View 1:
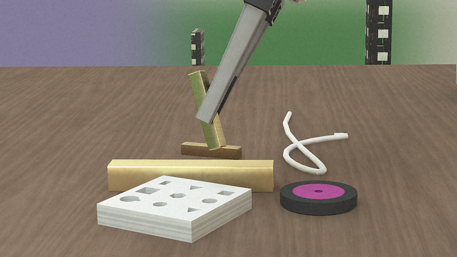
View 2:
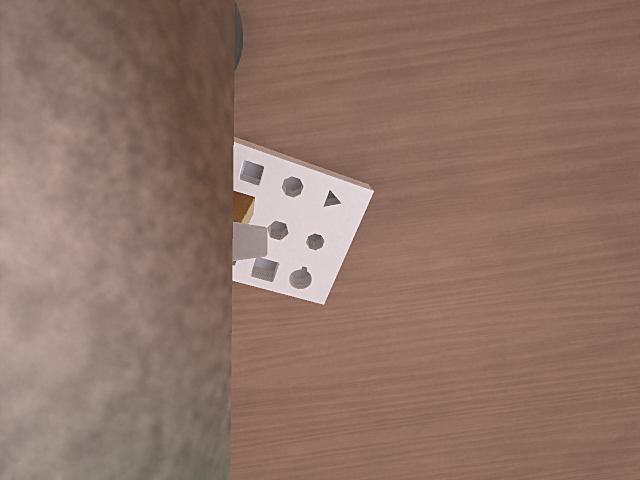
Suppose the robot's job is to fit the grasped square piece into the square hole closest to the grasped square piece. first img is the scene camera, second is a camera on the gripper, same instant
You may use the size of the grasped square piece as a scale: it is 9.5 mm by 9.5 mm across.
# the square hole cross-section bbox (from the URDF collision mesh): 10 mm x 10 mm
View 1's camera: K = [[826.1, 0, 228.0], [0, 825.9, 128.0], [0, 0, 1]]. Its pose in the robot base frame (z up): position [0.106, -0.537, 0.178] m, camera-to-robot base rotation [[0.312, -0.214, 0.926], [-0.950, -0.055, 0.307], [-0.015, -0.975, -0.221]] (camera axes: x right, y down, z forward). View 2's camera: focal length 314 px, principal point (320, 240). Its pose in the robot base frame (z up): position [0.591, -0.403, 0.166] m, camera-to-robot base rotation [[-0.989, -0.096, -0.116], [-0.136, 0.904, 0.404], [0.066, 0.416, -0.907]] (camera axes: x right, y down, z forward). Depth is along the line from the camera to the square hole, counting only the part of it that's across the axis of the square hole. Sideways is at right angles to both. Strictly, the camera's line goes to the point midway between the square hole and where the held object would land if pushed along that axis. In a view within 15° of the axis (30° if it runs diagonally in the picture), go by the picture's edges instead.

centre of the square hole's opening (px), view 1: (225, 192)
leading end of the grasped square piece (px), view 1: (218, 148)
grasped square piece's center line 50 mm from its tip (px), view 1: (197, 76)
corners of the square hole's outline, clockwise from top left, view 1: (215, 193), (223, 189), (236, 191), (228, 195)
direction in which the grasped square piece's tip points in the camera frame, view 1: [0.27, 0.96, -0.06]
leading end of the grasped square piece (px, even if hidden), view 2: (243, 202)
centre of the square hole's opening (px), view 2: (251, 173)
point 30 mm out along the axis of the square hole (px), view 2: (241, 190)
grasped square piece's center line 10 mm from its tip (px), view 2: (234, 217)
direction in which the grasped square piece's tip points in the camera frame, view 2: [0.16, -0.66, 0.73]
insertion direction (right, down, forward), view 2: [-0.07, -0.42, 0.91]
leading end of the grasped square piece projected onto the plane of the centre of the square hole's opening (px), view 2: (252, 182)
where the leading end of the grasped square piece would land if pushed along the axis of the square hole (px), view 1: (218, 192)
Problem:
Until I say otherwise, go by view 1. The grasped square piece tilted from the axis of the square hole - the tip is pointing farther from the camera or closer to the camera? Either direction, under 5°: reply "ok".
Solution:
closer
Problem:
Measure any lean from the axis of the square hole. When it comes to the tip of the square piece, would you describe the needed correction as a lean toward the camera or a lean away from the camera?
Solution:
Away
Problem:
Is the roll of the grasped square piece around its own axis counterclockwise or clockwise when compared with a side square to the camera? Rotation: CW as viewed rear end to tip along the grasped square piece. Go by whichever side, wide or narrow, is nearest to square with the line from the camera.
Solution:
clockwise
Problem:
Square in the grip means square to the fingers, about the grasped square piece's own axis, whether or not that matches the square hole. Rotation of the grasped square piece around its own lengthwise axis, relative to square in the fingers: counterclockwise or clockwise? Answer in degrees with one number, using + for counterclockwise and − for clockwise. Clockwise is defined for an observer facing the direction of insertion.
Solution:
-21
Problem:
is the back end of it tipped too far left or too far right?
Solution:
left
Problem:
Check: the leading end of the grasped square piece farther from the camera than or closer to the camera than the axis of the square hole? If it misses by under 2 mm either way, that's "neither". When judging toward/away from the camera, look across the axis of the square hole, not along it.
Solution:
neither
